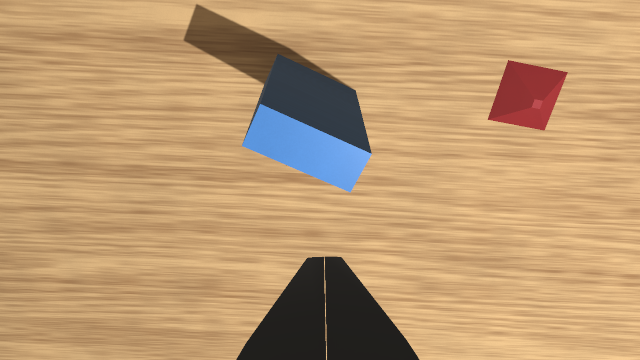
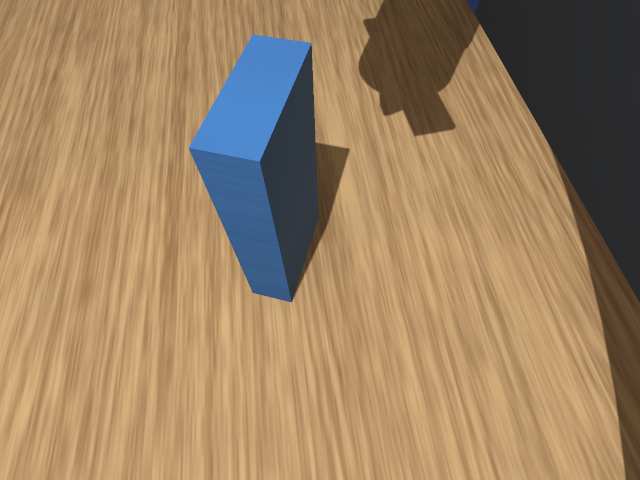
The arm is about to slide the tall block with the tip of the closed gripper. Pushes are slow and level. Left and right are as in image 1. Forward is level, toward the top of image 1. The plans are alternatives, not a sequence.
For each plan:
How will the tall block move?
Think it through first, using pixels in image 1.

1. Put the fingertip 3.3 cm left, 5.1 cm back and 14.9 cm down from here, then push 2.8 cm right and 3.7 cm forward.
Center of mass: [308, 113]
Path: [262, 189] to [311, 127]
The push is 10.0 cm up, and the edge of the base is 1.3 cm past the center of mass.
Tipping takes table friction over about 0.1, and most tables have more.
Answer: It starts to tip over.

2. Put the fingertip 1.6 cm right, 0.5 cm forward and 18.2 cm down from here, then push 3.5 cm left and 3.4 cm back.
Center of mass: [308, 113]
Path: [348, 79] to [290, 133]
The push is 6.7 cm up, and the edge of the base is 1.4 cm past the center of mass.
Tipping takes table friction over about 0.2, and most tables have more.
Answer: It starts to tip over.
